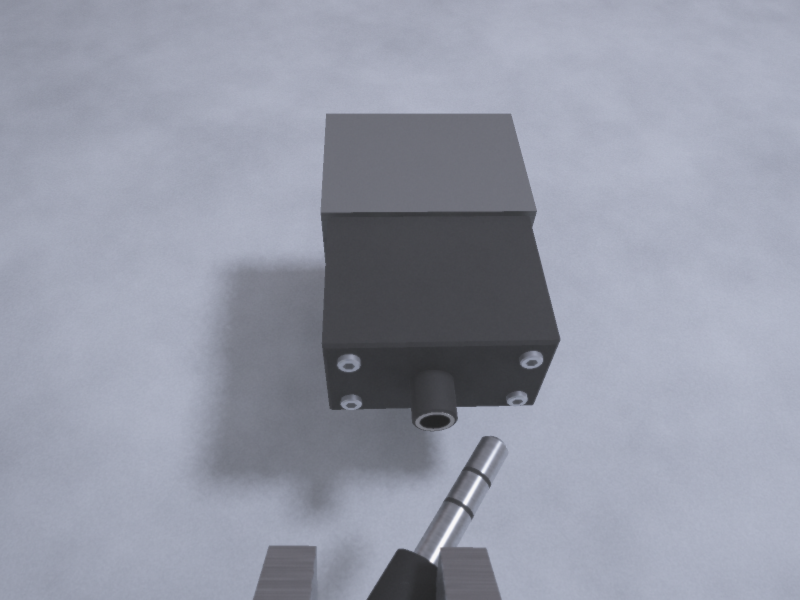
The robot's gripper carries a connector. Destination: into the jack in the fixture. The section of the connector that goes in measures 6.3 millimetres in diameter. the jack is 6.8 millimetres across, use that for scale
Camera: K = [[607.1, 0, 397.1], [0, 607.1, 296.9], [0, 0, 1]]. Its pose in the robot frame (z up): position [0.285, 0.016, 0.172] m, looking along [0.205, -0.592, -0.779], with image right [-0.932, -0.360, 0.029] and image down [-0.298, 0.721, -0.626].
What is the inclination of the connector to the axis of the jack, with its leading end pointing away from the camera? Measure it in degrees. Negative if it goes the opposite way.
+9
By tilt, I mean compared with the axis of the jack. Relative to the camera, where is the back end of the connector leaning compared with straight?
Toward the camera
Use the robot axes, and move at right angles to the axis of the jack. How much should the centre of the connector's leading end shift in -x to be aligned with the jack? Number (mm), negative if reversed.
-11
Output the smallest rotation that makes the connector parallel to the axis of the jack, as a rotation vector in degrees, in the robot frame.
[-2, -1, 35]
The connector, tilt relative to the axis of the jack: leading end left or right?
Right
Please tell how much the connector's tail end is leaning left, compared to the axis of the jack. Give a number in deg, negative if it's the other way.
+34
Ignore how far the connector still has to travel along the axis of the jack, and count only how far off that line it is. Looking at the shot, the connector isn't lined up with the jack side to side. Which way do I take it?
Left
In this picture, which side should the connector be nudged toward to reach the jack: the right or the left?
It should be nudged toward the left.
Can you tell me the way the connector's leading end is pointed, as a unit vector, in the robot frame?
[-0.19, -0.98, -0.03]
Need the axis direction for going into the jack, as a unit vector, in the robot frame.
[0.40, -0.92, 0.00]
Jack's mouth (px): [434, 421]
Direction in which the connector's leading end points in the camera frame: [0.53, -0.63, 0.57]
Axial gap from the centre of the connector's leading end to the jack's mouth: 7 mm
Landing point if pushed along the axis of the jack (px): [492, 414]
